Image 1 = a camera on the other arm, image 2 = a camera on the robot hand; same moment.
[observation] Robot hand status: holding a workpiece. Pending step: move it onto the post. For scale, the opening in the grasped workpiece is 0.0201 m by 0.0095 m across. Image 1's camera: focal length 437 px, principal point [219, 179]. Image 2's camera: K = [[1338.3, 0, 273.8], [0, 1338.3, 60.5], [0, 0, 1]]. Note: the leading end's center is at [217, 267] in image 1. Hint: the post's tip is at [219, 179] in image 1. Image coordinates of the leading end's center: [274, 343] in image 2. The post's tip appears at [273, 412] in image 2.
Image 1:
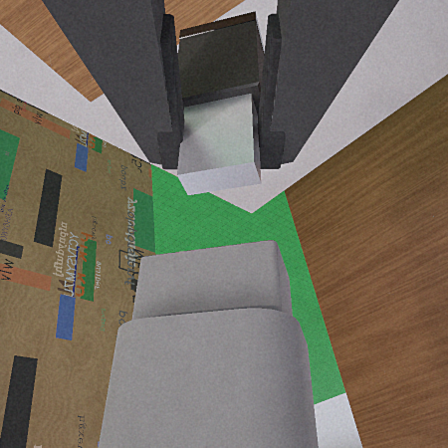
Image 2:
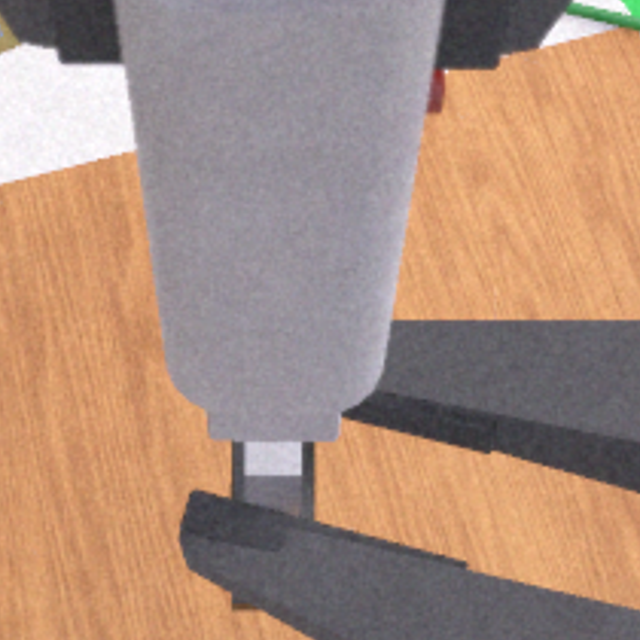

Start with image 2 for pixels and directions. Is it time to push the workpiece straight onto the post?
Yes. It's lined up and straight, so push it straight on.
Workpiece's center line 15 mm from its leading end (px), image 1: [215, 340]
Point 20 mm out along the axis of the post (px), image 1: [217, 251]
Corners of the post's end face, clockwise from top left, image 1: [176, 175], [254, 161], [261, 183], [188, 195]
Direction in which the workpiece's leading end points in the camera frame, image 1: [0.02, -0.77, 0.64]
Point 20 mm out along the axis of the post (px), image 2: [274, 355]
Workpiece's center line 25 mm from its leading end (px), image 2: [275, 251]
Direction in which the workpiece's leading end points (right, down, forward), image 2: [0.00, 0.60, 0.80]
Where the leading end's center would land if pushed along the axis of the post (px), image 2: [273, 412]
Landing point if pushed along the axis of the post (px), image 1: [219, 179]
